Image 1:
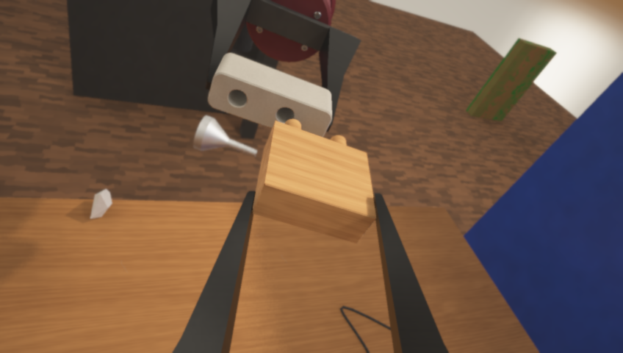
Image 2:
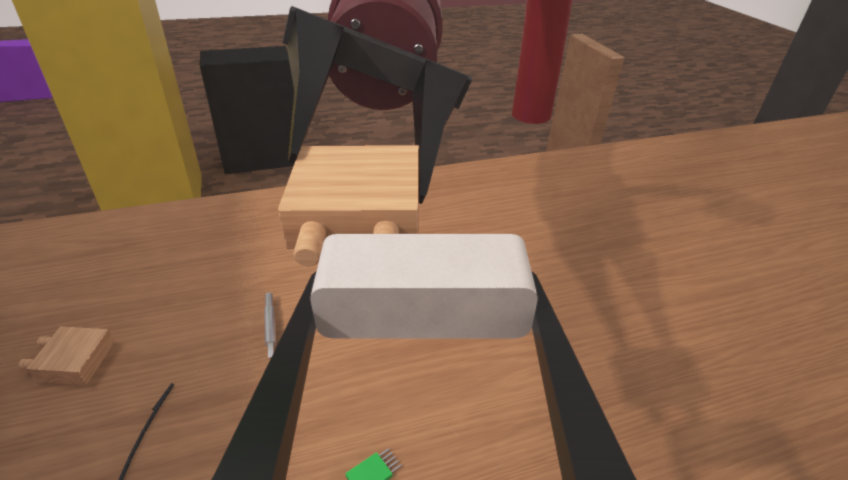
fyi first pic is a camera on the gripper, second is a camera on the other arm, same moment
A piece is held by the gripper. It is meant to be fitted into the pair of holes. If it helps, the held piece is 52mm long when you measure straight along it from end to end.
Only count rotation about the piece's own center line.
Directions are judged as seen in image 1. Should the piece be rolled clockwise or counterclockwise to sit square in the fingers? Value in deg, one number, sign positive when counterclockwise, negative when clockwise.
21.9
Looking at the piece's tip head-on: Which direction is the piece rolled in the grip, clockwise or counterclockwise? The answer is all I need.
counterclockwise
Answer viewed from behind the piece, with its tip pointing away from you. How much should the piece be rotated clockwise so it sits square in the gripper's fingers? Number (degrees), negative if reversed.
-21.9
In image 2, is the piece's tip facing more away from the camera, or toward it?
toward
